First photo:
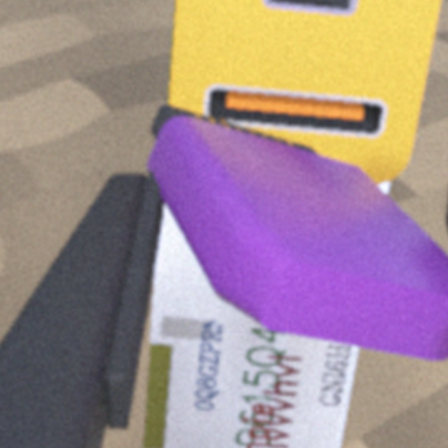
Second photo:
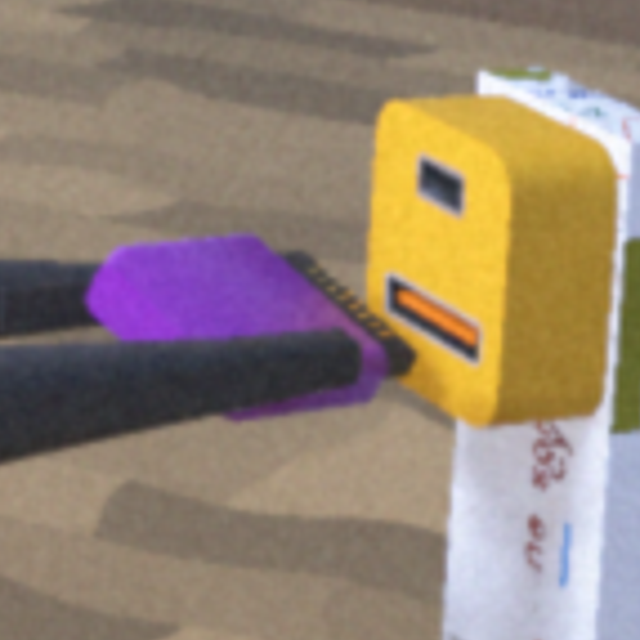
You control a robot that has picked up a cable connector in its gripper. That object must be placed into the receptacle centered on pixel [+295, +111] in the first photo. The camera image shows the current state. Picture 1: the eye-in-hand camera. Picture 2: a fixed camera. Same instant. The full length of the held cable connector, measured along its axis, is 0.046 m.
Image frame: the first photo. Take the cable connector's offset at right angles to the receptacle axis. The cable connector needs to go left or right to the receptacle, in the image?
Right

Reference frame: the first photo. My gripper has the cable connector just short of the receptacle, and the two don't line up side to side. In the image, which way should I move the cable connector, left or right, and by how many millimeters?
Right, 9.6 mm

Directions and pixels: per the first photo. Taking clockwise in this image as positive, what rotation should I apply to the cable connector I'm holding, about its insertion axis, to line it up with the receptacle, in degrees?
-20.3°

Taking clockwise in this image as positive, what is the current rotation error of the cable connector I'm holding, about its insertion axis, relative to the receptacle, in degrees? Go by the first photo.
+20.3°

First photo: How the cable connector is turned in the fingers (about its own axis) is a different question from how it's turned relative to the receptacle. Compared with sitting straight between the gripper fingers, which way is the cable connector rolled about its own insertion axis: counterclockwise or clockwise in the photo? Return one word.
clockwise

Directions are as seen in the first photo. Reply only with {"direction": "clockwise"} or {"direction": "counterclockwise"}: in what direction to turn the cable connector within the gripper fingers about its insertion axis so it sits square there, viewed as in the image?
{"direction": "counterclockwise"}

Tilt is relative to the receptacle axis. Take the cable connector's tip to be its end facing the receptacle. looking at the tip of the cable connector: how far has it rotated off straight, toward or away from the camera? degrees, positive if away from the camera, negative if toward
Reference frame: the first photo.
+4.4°

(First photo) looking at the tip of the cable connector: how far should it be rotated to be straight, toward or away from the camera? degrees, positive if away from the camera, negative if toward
-4.4°

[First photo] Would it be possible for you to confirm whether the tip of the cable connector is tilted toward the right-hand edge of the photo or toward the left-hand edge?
It is tilted toward the left-hand edge.

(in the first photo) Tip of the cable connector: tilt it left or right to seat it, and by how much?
Right by 21.2°
